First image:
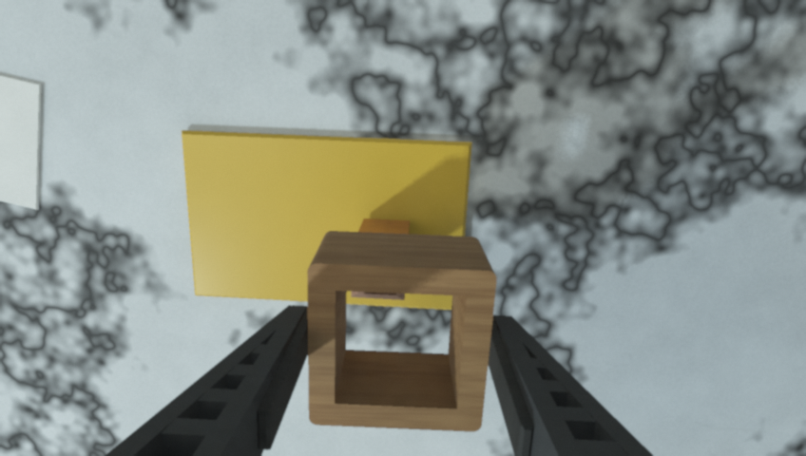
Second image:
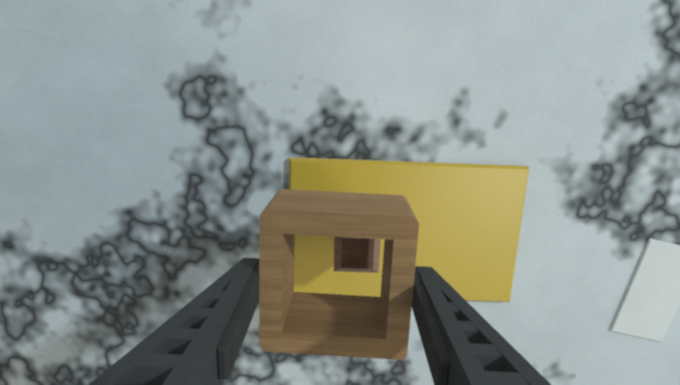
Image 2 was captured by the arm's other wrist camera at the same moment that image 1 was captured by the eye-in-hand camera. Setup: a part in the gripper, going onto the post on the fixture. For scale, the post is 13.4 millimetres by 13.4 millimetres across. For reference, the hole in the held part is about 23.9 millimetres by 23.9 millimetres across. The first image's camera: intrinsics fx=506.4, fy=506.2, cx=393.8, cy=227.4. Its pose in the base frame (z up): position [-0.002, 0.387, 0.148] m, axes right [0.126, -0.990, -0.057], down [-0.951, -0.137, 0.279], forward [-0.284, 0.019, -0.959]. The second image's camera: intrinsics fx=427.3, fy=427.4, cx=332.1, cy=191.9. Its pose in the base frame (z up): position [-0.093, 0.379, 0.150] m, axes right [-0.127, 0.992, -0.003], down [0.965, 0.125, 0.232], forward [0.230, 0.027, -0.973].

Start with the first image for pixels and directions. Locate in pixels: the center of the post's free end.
(377, 276)

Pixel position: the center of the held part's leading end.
(399, 304)

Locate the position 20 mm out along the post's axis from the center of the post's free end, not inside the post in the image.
(369, 312)

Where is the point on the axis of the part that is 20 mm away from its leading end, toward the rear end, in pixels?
(398, 350)

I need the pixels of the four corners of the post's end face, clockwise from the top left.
(358, 257), (397, 259), (396, 295), (358, 293)

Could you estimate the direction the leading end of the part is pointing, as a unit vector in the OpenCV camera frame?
[0.01, -0.28, 0.96]

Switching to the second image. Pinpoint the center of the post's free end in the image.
(357, 253)

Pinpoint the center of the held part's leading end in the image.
(338, 253)

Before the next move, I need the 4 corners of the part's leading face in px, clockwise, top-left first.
(276, 188), (407, 195), (397, 314), (275, 307)

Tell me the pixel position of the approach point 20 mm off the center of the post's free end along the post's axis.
(362, 283)

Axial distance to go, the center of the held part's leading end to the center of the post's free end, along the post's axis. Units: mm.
8.5 mm

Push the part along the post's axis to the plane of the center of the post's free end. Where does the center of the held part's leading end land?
(338, 242)

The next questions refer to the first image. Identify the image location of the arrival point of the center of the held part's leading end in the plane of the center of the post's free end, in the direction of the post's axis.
(400, 290)

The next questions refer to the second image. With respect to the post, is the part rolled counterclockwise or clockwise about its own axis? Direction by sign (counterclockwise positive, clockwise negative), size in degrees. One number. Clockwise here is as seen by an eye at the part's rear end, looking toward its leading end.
0

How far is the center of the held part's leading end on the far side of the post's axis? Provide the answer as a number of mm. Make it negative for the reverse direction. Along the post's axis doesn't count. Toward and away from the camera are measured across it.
-3.9

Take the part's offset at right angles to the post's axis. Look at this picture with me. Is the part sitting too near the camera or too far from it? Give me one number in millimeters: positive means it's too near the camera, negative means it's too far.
+3.9 mm

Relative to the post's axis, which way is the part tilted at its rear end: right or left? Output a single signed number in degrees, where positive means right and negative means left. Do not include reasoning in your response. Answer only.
-2

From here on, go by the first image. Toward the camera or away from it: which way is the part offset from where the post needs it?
Away

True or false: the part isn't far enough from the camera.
False
